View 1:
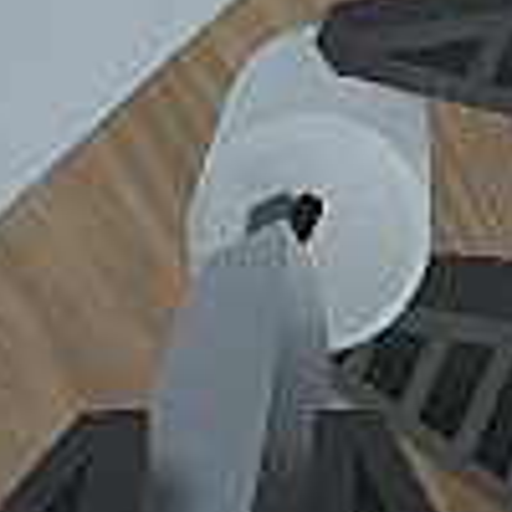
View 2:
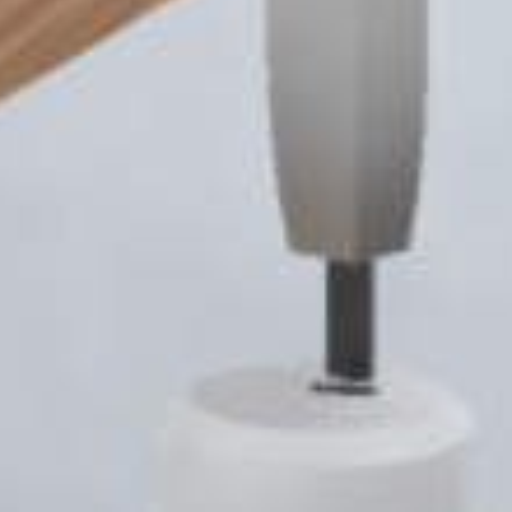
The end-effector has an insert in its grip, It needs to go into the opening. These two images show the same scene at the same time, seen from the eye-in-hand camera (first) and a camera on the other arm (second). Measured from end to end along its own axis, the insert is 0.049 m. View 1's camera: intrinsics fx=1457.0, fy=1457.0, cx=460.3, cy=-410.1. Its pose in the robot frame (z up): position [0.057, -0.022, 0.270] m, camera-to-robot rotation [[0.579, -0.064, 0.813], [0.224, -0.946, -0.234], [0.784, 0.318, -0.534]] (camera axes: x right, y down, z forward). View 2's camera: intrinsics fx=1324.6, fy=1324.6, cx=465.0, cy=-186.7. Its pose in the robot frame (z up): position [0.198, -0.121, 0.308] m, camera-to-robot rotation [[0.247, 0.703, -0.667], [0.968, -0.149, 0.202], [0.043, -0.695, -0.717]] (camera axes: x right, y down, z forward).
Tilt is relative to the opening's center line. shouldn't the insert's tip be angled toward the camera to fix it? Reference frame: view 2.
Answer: yes
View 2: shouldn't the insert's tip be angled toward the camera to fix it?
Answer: yes
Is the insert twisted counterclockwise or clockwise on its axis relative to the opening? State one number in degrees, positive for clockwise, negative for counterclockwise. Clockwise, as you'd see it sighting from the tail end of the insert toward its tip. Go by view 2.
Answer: 35
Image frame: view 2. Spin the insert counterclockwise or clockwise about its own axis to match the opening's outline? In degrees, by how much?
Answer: counterclockwise, 35°
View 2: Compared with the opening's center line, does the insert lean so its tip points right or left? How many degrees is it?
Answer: right, 4°
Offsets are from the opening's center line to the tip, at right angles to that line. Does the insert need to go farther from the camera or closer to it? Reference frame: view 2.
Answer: Closer to the camera, by 3.2 mm.
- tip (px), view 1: x=271, y=207
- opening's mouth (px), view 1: x=301, y=220
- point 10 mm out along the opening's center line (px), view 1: x=292, y=271
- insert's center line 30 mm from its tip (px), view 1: x=241, y=413
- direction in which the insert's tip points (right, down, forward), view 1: [-0.05, -0.10, 0.99]
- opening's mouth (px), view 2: x=344, y=389
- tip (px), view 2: x=350, y=376
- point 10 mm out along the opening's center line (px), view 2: x=351, y=256
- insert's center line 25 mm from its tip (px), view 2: x=346, y=62
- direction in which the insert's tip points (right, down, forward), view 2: [0.02, 0.99, -0.12]
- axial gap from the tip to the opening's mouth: 0.3 mm
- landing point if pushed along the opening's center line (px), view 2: x=350, y=379
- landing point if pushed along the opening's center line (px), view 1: x=271, y=206
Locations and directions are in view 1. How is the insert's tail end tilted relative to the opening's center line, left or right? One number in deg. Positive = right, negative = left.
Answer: 2
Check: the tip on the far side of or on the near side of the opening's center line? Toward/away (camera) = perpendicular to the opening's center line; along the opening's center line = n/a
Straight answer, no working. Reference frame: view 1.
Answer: near side
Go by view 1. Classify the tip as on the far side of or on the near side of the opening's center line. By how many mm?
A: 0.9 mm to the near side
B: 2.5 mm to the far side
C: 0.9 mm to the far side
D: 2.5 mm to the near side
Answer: A
